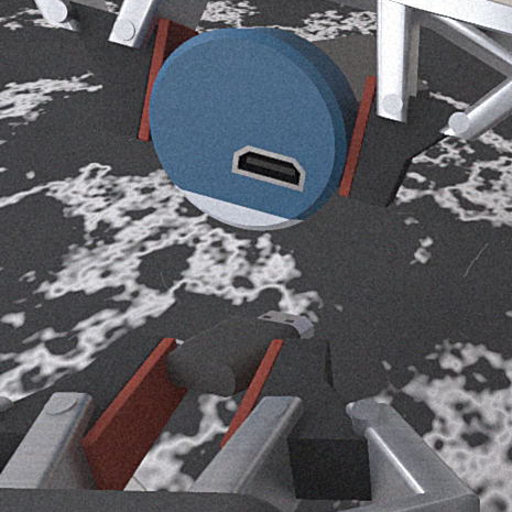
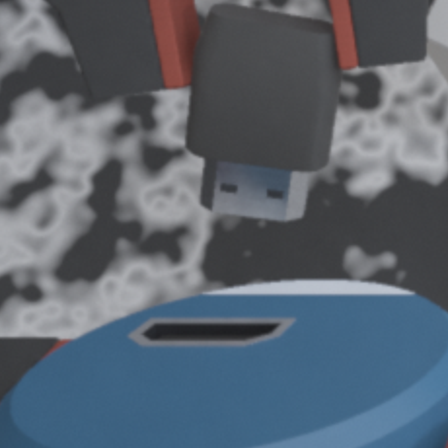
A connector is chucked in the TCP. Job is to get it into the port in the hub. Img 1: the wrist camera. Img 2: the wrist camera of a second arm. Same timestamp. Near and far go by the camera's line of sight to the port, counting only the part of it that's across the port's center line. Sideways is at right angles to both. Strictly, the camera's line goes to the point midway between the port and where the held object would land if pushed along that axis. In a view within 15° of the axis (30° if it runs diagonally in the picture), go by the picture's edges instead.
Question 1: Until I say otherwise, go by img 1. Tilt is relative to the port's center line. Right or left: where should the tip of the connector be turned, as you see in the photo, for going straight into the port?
left

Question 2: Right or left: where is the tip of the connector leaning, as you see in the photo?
right

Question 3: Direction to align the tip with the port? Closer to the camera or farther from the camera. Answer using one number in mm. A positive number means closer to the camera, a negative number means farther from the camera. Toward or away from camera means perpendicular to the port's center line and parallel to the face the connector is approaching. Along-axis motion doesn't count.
25.7

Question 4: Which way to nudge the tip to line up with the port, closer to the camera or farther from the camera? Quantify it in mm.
closer, 25.7 mm

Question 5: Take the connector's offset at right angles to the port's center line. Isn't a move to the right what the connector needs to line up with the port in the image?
No

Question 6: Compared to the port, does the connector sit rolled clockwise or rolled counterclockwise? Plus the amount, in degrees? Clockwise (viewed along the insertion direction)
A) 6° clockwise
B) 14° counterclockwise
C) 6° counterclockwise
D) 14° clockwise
B

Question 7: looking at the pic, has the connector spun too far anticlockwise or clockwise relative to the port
anticlockwise

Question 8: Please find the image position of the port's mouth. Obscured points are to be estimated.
(269, 167)

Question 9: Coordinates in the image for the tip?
(289, 321)

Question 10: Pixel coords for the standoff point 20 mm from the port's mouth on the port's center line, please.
(226, 194)

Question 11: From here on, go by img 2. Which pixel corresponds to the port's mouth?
(208, 332)

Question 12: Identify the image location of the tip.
(251, 210)

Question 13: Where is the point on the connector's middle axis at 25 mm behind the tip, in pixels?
(271, 50)

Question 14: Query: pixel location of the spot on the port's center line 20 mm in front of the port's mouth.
(188, 155)

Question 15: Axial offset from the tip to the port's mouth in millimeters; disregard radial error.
2.8 mm

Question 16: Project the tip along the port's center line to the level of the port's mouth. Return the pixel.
(253, 229)

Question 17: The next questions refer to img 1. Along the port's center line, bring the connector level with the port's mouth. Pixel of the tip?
(293, 316)

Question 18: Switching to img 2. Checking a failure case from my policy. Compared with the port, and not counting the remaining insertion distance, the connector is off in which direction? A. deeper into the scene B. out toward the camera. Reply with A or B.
A

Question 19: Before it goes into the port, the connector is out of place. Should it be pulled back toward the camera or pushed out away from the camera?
Pulled back
